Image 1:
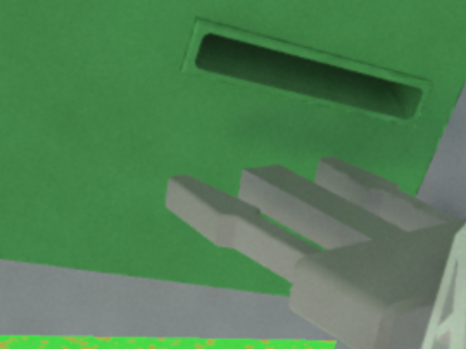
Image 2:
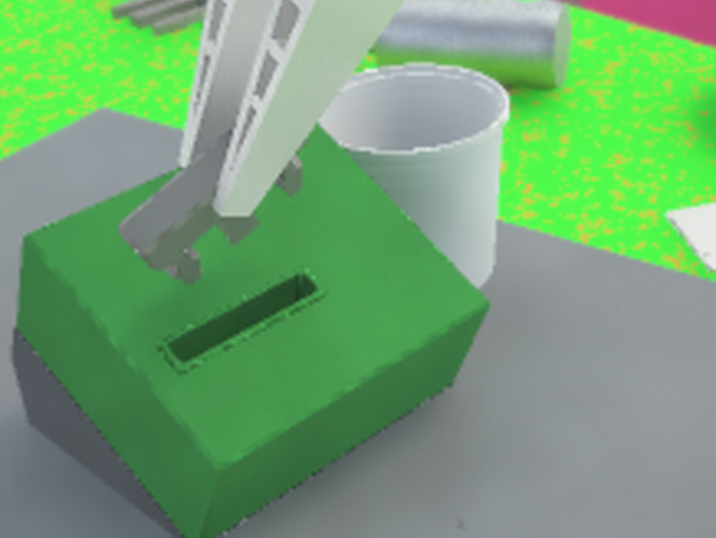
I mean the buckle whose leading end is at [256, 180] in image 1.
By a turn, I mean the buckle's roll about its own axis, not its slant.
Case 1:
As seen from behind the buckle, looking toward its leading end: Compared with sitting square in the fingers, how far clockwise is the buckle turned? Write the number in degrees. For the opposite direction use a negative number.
-8
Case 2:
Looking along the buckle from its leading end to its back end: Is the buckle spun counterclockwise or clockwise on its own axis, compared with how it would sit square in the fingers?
clockwise
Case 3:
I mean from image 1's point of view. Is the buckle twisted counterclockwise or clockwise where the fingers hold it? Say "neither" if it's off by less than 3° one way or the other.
counterclockwise
